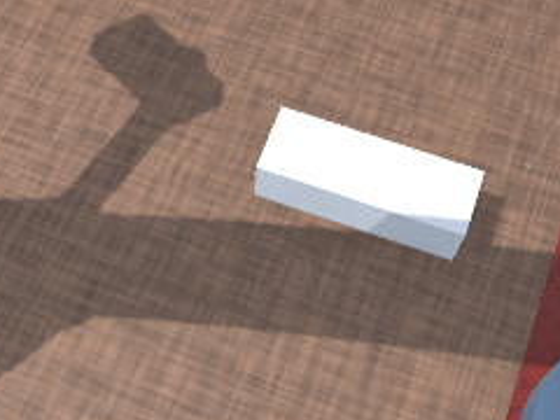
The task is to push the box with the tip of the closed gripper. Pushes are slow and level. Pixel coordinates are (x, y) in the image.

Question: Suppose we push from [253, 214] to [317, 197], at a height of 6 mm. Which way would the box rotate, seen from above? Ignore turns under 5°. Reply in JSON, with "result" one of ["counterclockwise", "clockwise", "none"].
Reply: {"result": "clockwise"}
